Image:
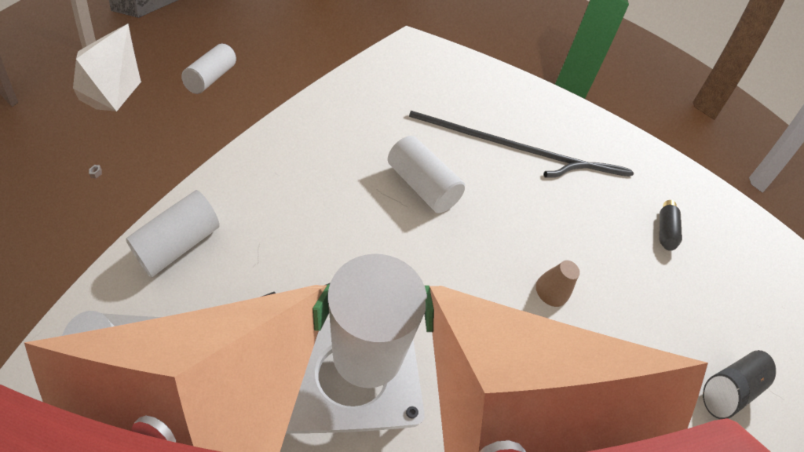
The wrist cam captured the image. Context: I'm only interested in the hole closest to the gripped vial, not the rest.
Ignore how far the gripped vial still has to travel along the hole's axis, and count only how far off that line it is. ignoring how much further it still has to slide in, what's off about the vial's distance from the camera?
it's too far
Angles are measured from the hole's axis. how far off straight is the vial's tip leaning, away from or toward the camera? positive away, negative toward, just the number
+3°
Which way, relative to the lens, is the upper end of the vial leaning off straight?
Toward the lens
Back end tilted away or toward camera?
toward
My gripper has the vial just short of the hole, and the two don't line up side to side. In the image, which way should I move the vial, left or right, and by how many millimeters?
Left, 5.1 mm
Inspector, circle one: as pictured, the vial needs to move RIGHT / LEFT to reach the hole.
Left
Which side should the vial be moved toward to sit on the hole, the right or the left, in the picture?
left
